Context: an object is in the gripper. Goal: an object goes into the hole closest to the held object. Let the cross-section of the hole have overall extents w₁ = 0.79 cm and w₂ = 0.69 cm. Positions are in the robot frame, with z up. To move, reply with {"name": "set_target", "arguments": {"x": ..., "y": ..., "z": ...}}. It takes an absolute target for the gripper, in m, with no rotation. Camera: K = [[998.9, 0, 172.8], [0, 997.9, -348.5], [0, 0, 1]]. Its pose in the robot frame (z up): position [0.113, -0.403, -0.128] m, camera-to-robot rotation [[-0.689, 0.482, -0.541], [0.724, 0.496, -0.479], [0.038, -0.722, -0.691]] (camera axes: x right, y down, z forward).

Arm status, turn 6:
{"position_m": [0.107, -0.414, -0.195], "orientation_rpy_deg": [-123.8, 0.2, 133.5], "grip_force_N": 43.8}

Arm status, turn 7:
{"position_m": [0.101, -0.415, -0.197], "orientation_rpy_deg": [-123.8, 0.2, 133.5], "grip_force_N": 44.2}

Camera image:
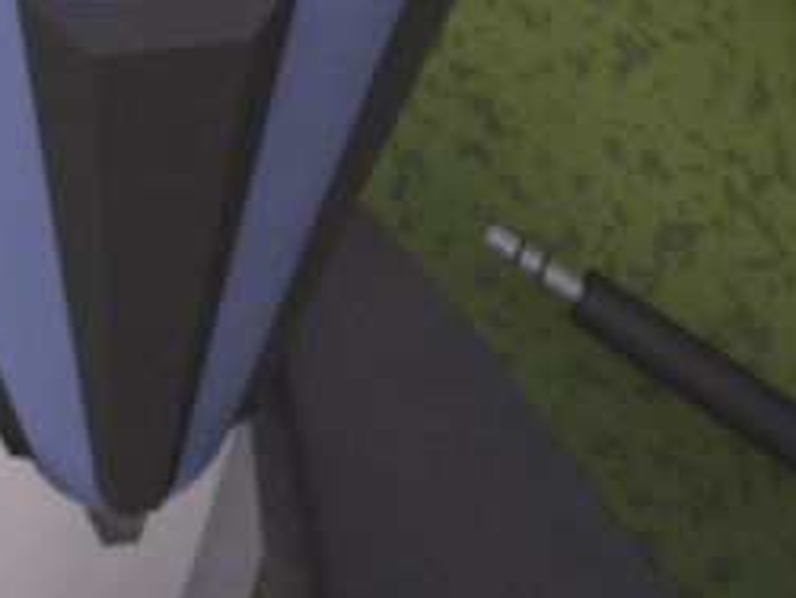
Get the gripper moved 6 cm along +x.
{"name": "set_target", "arguments": {"x": 0.161, "y": -0.415, "z": -0.197}}
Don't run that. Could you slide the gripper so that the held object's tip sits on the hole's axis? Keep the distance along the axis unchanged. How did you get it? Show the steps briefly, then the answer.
Now at [0.101, -0.415, -0.197]
Move by [0.000, -0.001, 0.000]
x: 0.101 + 0.000 = 0.101
y: -0.415 - 0.001 = -0.416
z: -0.197 + 0.000 = -0.197
So: {"name": "set_target", "arguments": {"x": 0.101, "y": -0.416, "z": -0.197}}
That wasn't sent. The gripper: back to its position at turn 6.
{"name": "set_target", "arguments": {"x": 0.107, "y": -0.414, "z": -0.195}}
